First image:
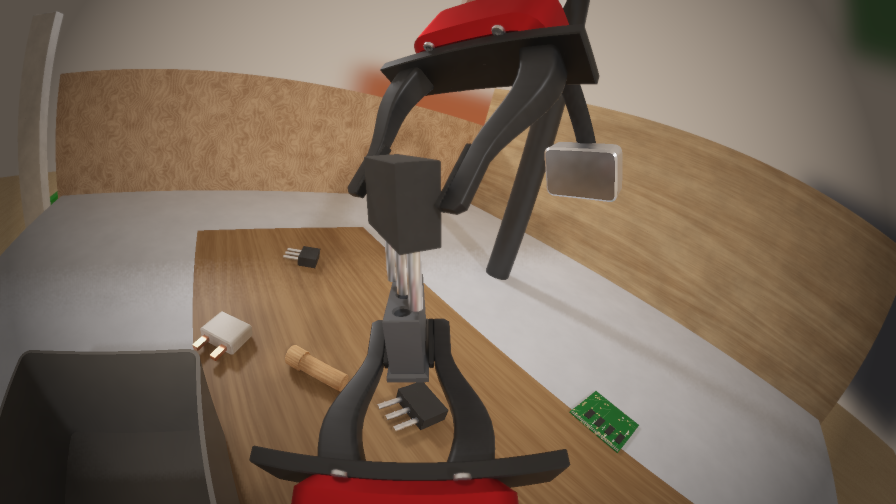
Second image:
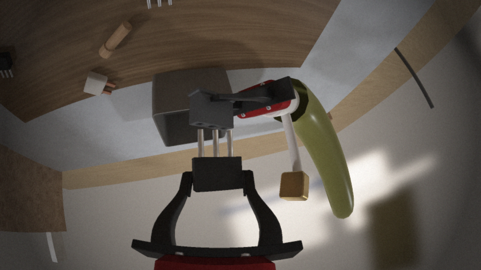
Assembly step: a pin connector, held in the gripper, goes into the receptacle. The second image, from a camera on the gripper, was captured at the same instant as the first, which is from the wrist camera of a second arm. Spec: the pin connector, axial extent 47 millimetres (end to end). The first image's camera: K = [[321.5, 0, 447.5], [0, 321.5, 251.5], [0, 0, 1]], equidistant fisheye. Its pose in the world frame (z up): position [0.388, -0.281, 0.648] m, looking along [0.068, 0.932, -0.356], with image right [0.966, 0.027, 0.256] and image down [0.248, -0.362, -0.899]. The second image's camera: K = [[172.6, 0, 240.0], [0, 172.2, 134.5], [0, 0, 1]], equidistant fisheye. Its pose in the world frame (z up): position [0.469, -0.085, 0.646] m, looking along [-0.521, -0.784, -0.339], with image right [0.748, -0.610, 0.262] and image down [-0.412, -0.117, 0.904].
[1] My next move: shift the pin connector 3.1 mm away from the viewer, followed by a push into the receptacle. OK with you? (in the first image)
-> No. Turn the pin connector 25 degrees clockwise, as seen from its tail end. Then make that move, and slide it straight in.
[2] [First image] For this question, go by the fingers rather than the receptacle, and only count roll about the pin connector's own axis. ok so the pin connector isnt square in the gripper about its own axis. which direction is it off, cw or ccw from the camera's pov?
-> cw
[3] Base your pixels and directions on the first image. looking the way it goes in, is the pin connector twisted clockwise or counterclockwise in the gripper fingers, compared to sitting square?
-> clockwise
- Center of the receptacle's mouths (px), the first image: (405,294)
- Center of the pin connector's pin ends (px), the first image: (403,292)
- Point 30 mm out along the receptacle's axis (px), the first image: (398,215)
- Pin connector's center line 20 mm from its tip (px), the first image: (400,239)
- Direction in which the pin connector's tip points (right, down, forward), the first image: [0.00, 0.93, 0.36]
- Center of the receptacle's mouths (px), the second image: (212,126)
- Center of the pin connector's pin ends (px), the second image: (215,130)
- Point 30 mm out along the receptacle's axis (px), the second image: (213,164)
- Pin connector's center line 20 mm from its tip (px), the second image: (216,155)
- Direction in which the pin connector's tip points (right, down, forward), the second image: [-0.06, -0.98, 0.19]
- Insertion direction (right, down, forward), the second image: [-0.04, -0.98, 0.18]
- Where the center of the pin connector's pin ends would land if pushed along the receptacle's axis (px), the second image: (215,127)
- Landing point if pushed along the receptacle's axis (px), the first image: (404,298)
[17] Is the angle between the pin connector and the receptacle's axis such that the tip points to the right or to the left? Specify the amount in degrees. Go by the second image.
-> 1 degree left
